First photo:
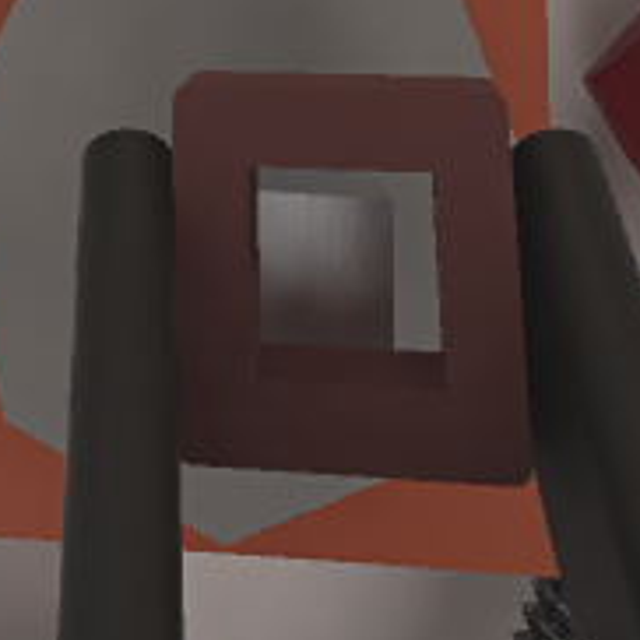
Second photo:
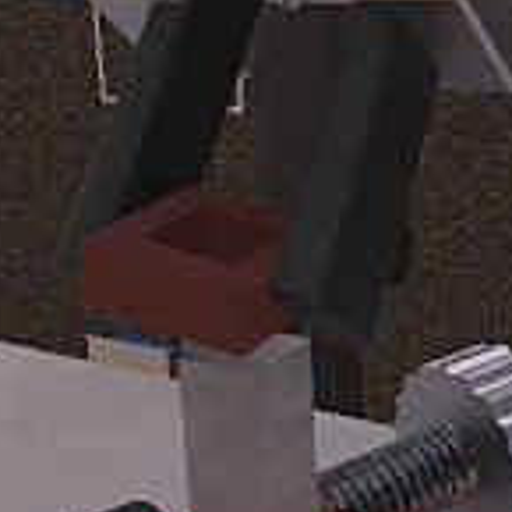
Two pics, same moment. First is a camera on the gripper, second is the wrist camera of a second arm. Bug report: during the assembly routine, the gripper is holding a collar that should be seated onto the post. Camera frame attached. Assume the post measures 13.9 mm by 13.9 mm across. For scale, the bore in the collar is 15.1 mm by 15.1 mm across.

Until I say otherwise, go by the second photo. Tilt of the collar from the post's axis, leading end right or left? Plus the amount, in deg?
7 degrees left
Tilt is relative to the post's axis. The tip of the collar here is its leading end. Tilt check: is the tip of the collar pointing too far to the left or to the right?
left
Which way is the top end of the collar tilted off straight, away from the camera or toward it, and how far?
Toward the camera, 6 degrees
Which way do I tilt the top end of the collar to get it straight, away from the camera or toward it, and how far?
Away from the camera, 6 degrees
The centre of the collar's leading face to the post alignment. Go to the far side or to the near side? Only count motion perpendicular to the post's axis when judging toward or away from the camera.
Far side
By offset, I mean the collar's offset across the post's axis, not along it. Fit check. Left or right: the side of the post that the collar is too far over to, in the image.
Left
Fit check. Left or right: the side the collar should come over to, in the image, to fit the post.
Right
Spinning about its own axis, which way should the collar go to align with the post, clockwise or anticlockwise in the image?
It should go clockwise.
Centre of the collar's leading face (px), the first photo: [346, 246]
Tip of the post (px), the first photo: [318, 278]
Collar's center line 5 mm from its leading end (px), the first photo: [345, 261]
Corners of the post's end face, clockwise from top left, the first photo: [245, 190], [394, 200], [393, 370], [239, 359]
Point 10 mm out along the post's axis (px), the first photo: [332, 312]
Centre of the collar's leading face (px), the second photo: [212, 294]
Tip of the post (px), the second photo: [244, 348]
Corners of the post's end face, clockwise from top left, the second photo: [177, 358], [233, 325], [309, 338], [255, 373]
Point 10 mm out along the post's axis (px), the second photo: [239, 283]
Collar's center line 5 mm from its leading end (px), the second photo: [214, 262]
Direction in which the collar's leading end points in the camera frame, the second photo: [-0.10, 0.96, 0.27]
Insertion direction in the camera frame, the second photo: [0.05, 0.98, 0.19]
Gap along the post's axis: 9.8 mm
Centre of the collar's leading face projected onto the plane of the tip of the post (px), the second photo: [217, 359]
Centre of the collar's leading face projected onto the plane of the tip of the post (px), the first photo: [332, 218]
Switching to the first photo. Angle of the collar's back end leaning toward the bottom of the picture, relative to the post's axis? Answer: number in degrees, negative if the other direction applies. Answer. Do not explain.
-1
